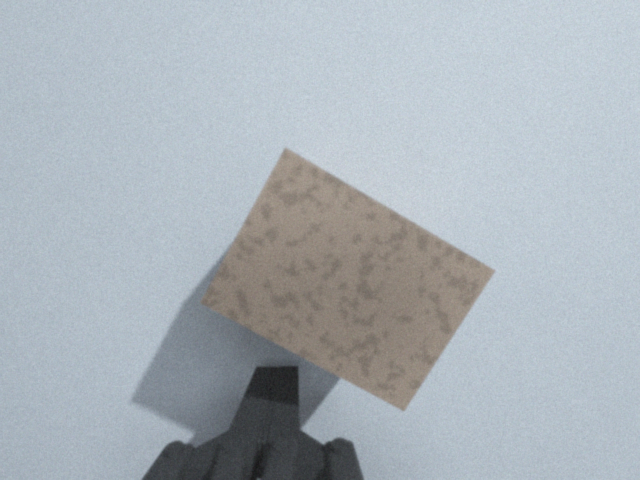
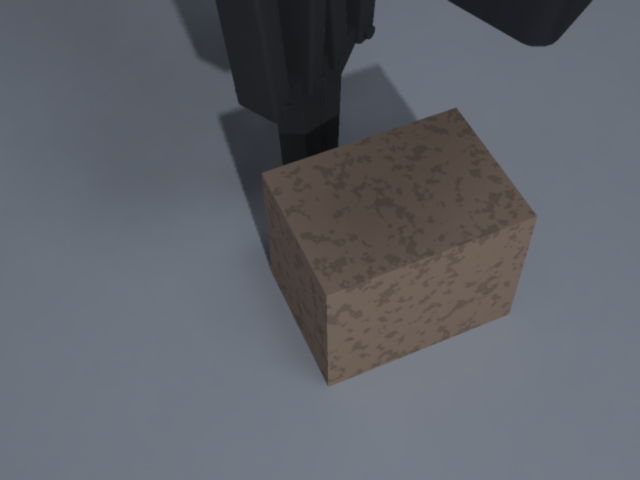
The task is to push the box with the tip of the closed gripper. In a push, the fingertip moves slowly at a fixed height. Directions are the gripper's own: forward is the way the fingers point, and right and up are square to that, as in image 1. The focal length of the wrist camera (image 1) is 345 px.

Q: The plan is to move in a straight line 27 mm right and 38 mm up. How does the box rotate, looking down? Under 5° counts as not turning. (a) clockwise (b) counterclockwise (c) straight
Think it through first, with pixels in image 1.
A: The push goes from [277, 380] to [345, 287].
In image 1, it goes mostly up.
The center of mass is at [340, 266]. Projected to the push's height, it's at [337, 258].
The push's line passes right of the center of mass.
Pushing up, right of the center of mass, turns it counterclockwise.
Answer: b

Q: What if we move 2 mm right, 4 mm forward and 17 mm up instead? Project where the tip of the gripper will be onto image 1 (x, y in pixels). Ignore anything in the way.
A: [282, 335]
